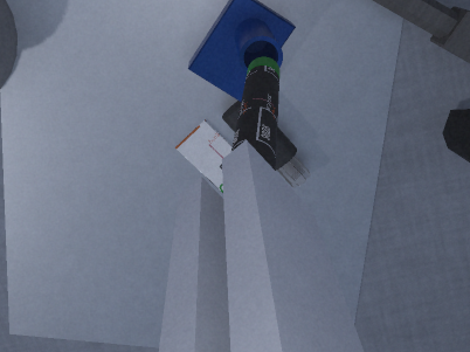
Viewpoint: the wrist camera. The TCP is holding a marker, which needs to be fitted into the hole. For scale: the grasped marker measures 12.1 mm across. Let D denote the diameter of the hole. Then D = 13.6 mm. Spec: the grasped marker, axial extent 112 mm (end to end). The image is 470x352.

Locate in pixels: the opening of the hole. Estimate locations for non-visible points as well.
(261, 57)
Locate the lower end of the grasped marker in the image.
(263, 71)
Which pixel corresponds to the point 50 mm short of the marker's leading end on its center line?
(257, 124)
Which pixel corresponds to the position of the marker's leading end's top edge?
(264, 58)
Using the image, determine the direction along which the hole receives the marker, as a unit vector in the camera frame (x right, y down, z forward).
[0.09, -0.28, 0.96]
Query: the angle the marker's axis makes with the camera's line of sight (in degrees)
19 degrees
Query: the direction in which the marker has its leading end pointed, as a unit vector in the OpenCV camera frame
[0.20, -0.38, 0.90]
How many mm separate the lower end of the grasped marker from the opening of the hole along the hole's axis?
Can't tell exactly from nearly end-on: about 0 to 23 mm. A look from the side would settle it.
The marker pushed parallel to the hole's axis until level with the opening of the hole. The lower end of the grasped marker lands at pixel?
(261, 65)
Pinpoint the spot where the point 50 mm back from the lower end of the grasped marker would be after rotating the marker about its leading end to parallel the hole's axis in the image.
(278, 108)
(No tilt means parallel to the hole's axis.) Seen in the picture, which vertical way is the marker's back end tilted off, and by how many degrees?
Down, 6°
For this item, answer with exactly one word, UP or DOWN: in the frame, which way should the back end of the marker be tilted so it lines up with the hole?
UP
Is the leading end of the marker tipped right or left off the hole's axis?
Right
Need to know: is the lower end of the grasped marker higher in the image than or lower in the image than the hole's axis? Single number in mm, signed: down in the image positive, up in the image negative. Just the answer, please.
3.2
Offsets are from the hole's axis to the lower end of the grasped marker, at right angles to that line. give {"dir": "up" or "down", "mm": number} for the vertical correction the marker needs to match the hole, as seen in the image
{"dir": "up", "mm": 3.2}
